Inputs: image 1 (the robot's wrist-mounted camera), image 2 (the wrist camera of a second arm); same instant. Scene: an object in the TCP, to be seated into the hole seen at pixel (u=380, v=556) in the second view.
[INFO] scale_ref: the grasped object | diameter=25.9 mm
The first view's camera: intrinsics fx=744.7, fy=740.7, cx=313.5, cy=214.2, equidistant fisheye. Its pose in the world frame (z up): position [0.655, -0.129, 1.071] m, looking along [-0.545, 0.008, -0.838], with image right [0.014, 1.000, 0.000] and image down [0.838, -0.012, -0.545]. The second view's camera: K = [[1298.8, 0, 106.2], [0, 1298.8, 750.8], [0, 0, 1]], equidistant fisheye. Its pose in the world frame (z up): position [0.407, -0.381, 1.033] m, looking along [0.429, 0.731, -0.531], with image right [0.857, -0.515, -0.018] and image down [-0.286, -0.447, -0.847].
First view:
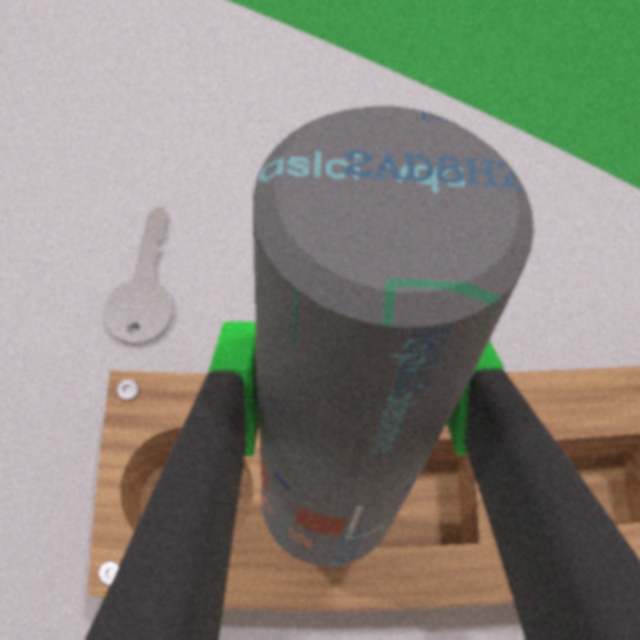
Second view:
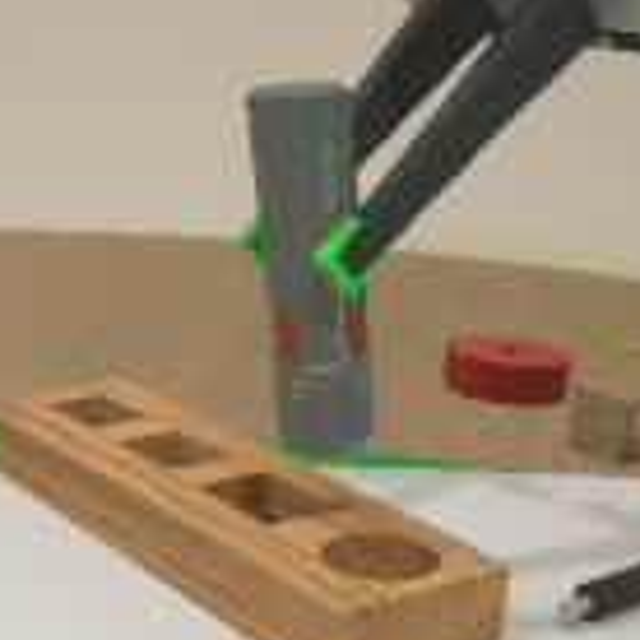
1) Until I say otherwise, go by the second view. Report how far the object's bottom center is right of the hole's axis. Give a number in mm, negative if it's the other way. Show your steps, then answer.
Bottom at (327, 440), hole at (380, 556)
Gap along the axis ≈ 20.8 mm
Pushed straight in, it lands at (323, 511)
Its miss has a component of 59.5 px left
Scale that way ≈ 3.75 px/mm
Offset = 59.5 / 3.75 = 15.9 mm
=> -15.9

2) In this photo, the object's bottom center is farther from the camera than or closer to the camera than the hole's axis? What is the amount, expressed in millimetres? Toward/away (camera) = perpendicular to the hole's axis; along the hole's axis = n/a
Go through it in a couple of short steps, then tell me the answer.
The second view: bottom at (327, 440), hole at (380, 556)
The first view: bottom at (327, 506), hole at (185, 490)
Let g be the gap along the axis, d the offset away from the second view's camera, and s the offset to the right in the second view
s ≈ -15.9 mm
In the second view it looks 30.1 mm out along the axis: 0.92 g + 0.39 d + 0.01 s = 30.1
In the first view it looks -19.8 mm out along the axis: 0.26 g - 0.96 d - 0.14 s = -19.8
Solving: g = 20.8 mm, d = 28.6 mm
=> farther, 28.6 mm

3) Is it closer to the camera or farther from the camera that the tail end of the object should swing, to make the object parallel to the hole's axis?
farther

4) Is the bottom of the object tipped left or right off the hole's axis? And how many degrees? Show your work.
Bottom at (327, 440)
50 mm back along its center line: (313, 259)
If it were straight, that would be at (335, 258)
The difference has a component of 21.8 px left
At about 3.9 px/mm, that's 21.8 / 3.9 = 5.6 mm
Its tail end leans asin(5.6 / 50) = 6° that way, so its bottom points right
=> right, 6°
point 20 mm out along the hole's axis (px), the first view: (170, 470)
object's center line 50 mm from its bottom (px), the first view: (351, 405)
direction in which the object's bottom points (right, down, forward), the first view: [-0.05, 0.63, 0.78]
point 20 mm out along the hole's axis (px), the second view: (385, 483)
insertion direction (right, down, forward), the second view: [0.02, 0.85, 0.53]
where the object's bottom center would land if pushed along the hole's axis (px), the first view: (325, 522)

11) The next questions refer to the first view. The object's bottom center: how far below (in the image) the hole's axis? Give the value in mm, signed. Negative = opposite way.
7.0
